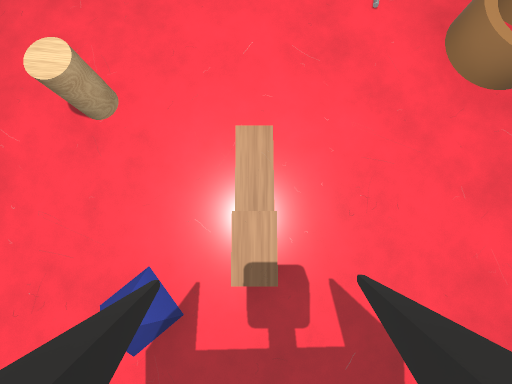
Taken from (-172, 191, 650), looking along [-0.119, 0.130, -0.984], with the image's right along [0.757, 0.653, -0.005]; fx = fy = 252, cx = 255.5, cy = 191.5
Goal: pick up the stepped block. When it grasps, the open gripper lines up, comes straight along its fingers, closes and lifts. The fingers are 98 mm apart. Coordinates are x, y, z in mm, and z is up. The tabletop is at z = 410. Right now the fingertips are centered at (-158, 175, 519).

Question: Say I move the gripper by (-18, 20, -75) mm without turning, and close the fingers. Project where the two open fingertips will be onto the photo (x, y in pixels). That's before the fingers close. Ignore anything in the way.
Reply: (196, 232) and (317, 229)

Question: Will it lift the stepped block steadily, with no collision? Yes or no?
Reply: Yes

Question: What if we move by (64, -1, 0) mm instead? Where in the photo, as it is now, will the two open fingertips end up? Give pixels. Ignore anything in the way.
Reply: (255, 379) and (466, 374)

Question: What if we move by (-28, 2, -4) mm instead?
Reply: (127, 242) and (313, 238)

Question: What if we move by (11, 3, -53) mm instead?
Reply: (202, 277) and (342, 273)
